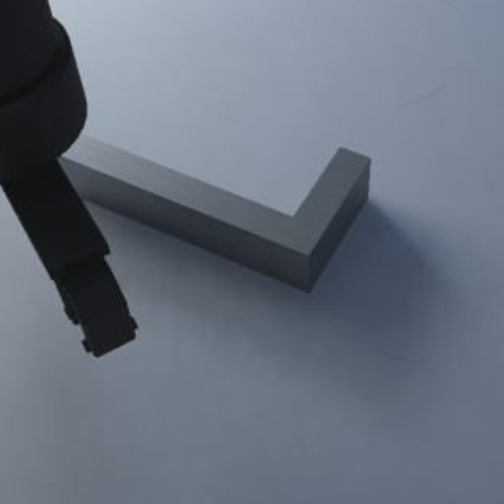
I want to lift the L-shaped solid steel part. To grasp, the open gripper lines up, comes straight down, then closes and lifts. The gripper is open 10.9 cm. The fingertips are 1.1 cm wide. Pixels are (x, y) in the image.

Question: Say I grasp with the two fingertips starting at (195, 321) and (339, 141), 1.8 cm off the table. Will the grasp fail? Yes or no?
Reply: No
